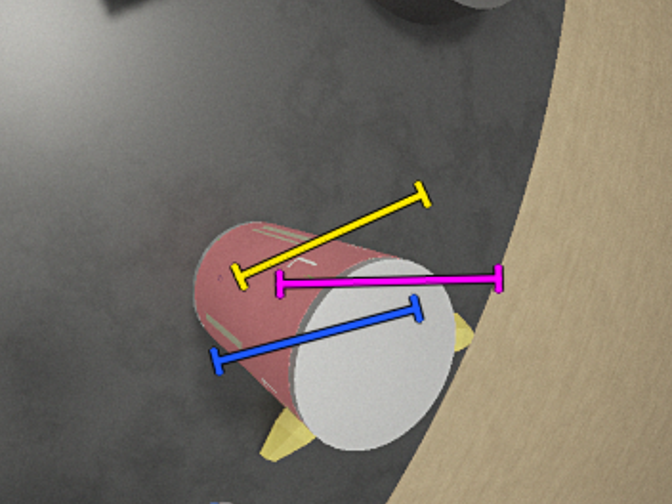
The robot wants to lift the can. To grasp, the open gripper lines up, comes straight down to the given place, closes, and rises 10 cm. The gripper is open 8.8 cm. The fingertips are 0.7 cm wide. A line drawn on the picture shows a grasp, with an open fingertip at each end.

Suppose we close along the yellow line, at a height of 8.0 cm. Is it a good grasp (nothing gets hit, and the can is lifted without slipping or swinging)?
No.
